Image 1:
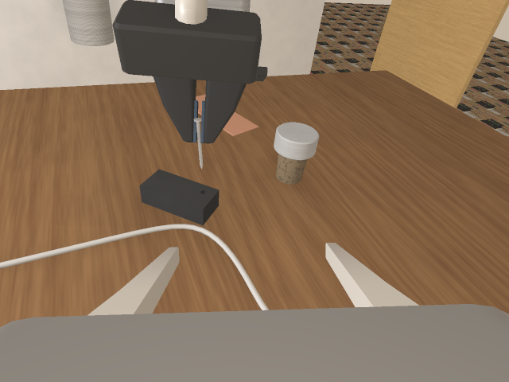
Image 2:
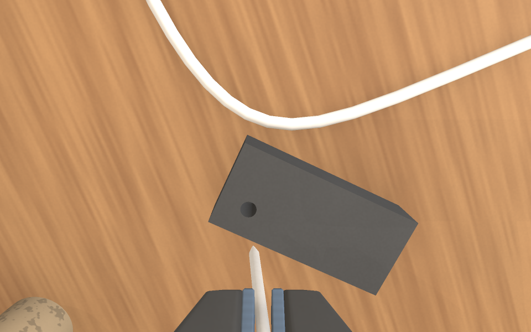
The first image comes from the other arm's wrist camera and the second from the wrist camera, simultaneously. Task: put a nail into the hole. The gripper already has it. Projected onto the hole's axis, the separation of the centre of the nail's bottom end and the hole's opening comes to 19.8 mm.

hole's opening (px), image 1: (203, 192)
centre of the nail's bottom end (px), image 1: (201, 169)
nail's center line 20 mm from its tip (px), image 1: (199, 144)
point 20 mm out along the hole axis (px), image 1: (204, 170)
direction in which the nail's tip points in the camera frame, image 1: [-0.01, 0.83, 0.56]
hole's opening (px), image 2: (248, 209)
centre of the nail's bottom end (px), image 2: (253, 246)
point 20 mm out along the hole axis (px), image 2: (245, 237)
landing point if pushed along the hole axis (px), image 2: (254, 217)
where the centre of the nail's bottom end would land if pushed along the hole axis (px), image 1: (201, 190)
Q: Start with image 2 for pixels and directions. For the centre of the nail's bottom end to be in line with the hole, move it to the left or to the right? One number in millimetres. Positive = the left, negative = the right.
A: 2.0
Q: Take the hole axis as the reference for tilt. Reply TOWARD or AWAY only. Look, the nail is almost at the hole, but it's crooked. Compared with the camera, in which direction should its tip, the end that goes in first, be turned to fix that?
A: AWAY
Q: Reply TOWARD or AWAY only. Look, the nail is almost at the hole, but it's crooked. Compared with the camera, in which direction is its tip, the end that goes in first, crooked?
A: TOWARD
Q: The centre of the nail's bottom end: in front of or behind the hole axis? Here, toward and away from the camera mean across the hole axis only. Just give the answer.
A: behind
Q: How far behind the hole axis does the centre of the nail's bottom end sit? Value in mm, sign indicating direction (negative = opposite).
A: 2.2
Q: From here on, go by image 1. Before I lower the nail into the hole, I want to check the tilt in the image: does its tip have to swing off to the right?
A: No
